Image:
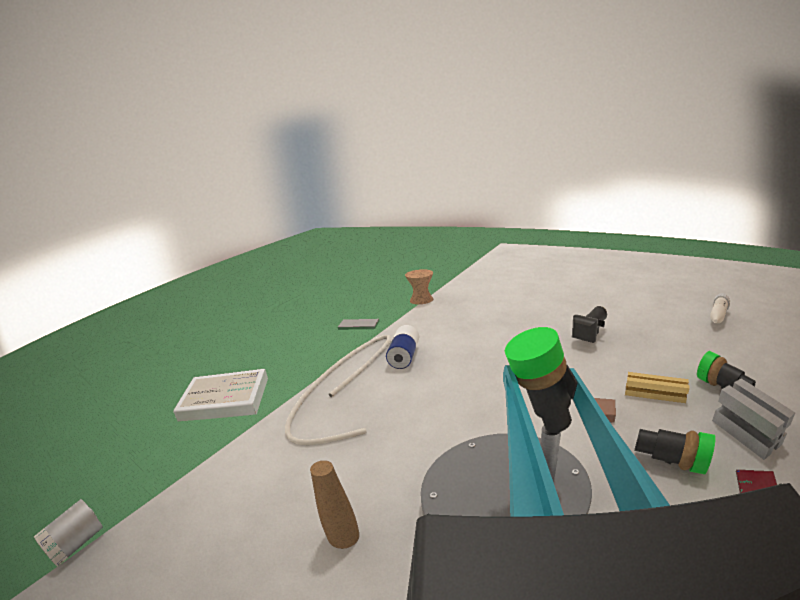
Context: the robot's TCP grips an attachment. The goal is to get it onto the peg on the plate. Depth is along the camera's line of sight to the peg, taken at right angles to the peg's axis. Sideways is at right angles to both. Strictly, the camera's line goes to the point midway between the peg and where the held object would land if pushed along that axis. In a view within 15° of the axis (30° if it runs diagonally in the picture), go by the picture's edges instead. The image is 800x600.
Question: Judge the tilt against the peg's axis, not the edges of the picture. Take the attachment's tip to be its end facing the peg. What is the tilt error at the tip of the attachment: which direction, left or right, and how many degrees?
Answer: Right, 18°
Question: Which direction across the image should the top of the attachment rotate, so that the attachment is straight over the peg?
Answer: Right
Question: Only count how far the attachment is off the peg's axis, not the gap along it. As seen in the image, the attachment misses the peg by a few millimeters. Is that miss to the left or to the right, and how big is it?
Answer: To the right, 3.3 mm
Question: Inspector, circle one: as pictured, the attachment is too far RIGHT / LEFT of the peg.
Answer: Right
